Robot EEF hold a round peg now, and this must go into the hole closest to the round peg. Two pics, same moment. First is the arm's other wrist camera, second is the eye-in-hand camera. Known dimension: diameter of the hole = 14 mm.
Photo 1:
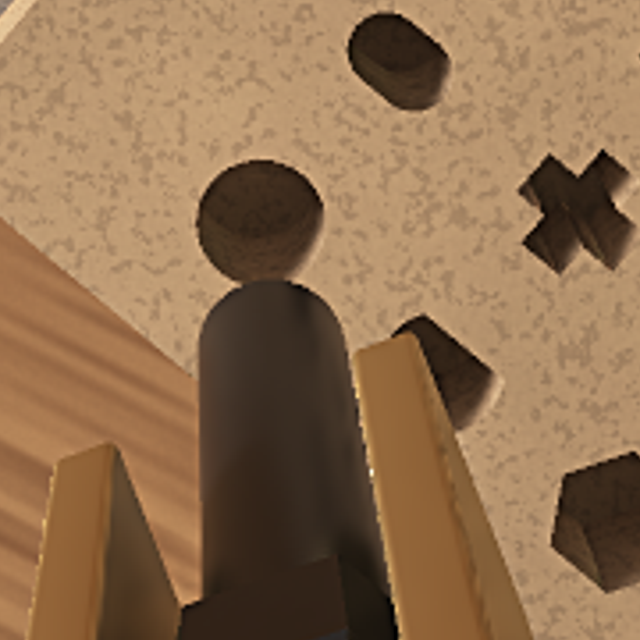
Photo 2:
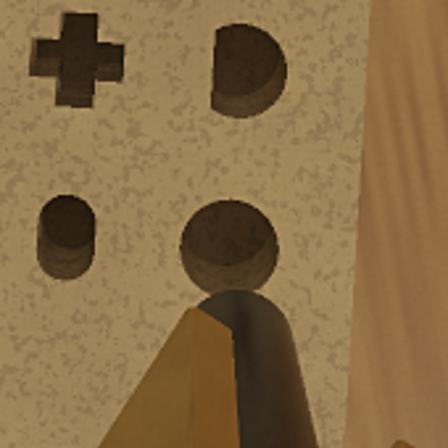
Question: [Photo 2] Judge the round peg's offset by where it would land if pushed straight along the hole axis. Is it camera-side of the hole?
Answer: No.
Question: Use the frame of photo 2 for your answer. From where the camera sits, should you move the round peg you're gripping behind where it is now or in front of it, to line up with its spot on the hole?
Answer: In front
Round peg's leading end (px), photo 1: [271, 352]
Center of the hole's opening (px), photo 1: [261, 223]
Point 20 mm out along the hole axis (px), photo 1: [268, 298]
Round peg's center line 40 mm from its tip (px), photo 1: [296, 590]
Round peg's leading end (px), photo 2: [237, 346]
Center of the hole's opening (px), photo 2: [229, 249]
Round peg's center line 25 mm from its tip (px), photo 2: [249, 436]
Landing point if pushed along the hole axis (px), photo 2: [225, 254]
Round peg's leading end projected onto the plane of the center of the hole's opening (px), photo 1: [258, 215]
